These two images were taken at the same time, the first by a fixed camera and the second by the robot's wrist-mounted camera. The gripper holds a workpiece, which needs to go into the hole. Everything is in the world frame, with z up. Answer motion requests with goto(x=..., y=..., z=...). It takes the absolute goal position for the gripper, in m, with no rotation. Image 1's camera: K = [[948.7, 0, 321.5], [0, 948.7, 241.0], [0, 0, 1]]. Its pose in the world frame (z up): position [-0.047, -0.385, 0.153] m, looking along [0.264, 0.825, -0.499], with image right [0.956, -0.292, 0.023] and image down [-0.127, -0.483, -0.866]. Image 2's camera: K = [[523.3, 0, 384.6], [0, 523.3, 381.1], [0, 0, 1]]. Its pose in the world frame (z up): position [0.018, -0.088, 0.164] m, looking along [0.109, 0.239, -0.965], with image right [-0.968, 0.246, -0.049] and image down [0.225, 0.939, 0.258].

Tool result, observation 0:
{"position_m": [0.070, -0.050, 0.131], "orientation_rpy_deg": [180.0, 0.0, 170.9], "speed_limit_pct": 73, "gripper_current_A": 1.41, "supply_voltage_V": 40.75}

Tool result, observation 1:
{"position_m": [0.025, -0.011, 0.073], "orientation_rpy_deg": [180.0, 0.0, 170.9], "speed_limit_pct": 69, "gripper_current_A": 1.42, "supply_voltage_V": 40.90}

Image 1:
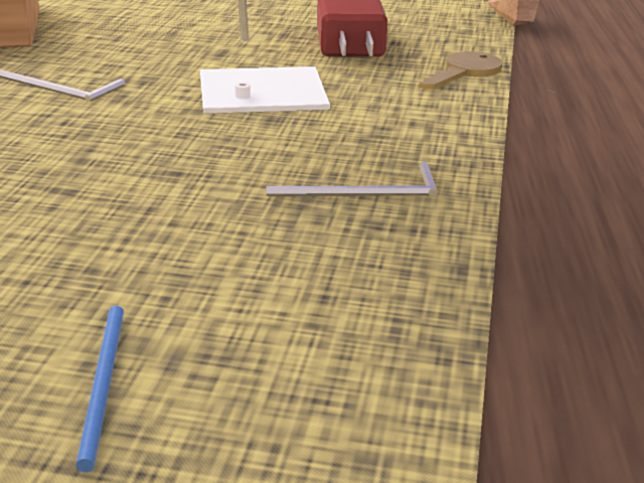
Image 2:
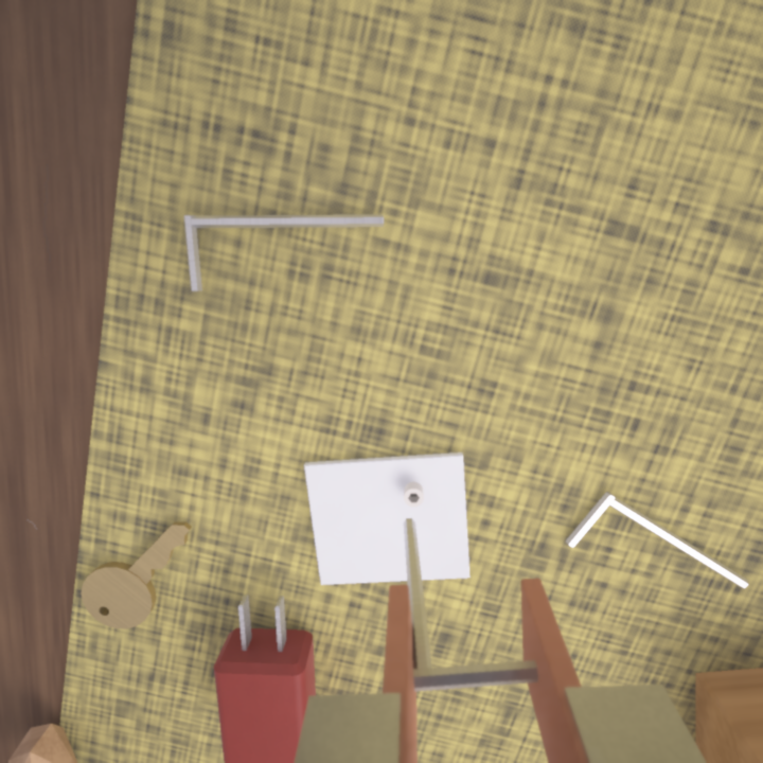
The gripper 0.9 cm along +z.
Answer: goto(x=0.025, y=-0.011, z=0.082)
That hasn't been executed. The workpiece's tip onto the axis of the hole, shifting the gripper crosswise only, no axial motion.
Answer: goto(x=0.024, y=-0.008, z=0.073)
